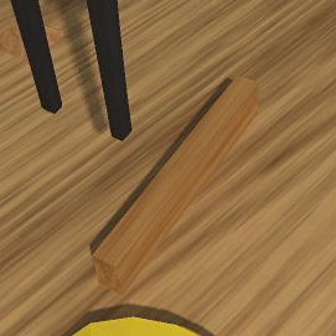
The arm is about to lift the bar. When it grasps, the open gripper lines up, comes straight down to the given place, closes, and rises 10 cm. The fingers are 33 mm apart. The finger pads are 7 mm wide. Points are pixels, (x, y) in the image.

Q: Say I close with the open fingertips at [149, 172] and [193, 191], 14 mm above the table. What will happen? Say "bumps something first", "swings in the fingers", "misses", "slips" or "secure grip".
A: secure grip
